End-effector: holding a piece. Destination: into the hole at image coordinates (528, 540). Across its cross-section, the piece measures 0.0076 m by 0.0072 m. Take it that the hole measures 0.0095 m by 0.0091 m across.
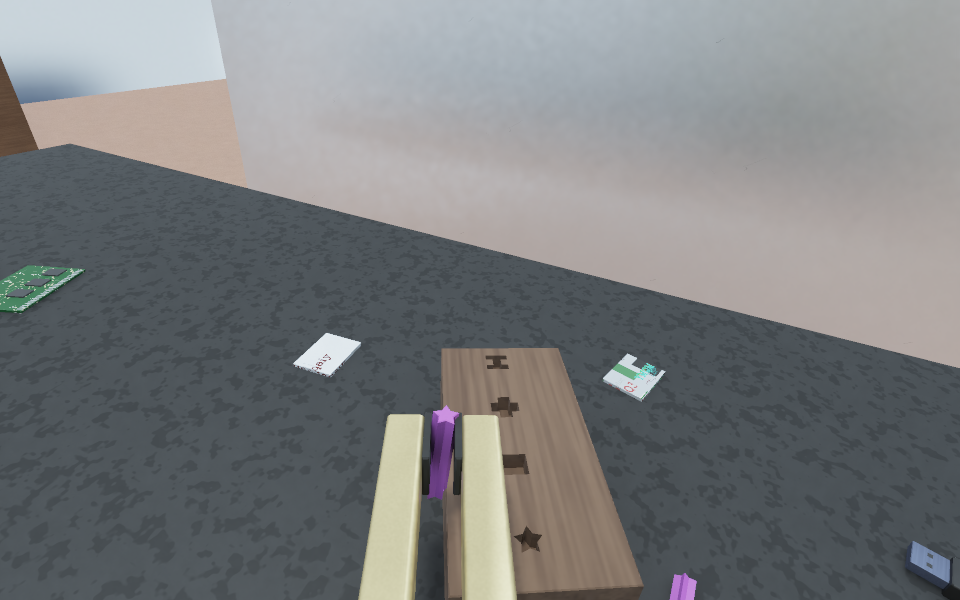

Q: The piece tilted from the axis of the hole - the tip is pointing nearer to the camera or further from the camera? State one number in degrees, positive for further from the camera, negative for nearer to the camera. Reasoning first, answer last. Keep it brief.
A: Tip at [434, 491]
30 mm back along its center line: [444, 424]
If it were straight, that would be at [435, 424]
The difference has a component of 1.2 px further from the camera
At about 2.63 px/mm, that's 1.2 / 2.63 = 0.5 mm
Its tail end leans asin(0.5 / 30) = 1° that way, so its tip points nearer to the camera
=> -1
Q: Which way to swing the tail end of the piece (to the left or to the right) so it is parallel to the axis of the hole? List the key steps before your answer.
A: Tip at [434, 491]
30 mm back along its center line: [444, 424]
If it were straight, that would be at [435, 424]
The difference has a component of 8.6 px to the right
At about 3.44 px/mm, that's 8.6 / 3.44 = 2.5 mm
Its tail end leans asin(2.5 / 30) = 5° that way, so its tip points to the left
=> Left
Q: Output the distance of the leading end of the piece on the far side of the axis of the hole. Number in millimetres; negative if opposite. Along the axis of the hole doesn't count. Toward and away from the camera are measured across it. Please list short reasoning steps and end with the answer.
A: Tip at [434, 491], hole at [528, 540]
Gap along the axis ≈ 11.6 mm
Pushed straight in, it lands at [434, 513]
Its miss has a component of 15.1 px further from the camera
Scale that way ≈ 2.83 px/mm
Offset = 15.1 / 2.83 = 5.3 mm
=> 5.3
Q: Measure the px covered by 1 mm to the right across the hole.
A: 3.1
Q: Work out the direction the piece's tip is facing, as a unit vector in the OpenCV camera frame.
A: [-0.14, 0.85, 0.51]
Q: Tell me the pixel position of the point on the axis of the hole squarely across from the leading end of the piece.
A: [532, 518]
